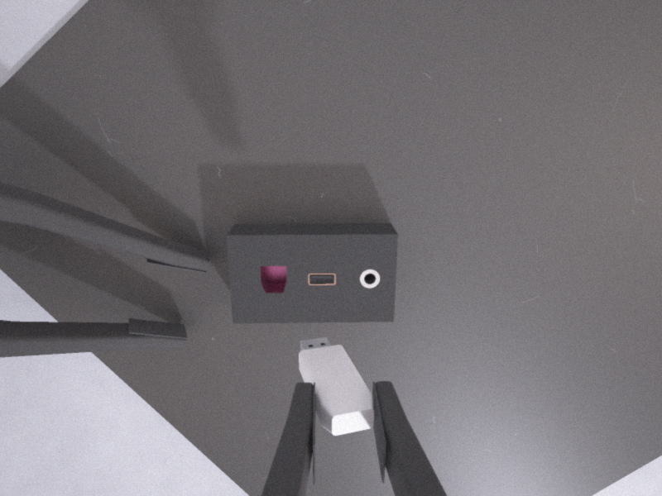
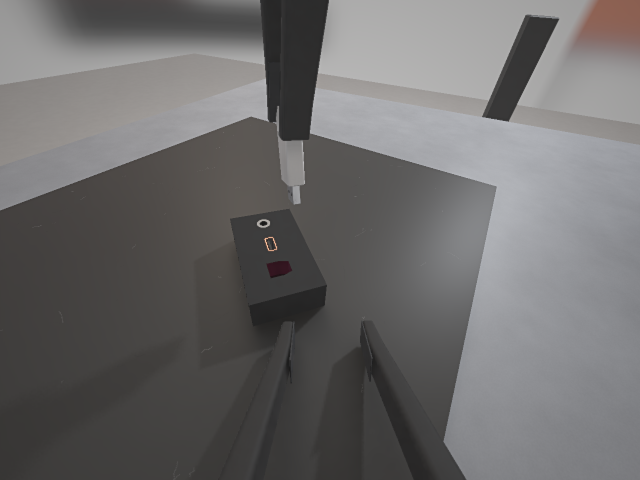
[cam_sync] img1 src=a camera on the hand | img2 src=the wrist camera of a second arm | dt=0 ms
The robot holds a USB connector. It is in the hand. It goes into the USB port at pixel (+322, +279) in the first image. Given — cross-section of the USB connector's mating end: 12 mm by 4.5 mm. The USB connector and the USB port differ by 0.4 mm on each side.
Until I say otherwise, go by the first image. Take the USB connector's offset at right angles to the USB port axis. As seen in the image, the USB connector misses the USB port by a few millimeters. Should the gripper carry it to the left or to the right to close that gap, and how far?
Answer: To the right, 4 mm

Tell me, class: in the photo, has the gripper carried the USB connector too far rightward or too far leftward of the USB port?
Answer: It has carried it too far leftward.

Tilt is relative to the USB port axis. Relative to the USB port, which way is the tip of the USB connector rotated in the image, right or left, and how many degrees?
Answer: Left, 15 degrees

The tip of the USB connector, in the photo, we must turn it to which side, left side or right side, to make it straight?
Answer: right

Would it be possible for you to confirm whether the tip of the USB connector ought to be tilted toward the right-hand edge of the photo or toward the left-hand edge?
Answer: It ought to be tilted toward the right-hand edge.

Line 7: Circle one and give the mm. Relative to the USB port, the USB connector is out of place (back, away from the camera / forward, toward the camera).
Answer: Back, away from the camera, 16 mm

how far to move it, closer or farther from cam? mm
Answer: closer, 16 mm

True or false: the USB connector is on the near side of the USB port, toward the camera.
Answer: False
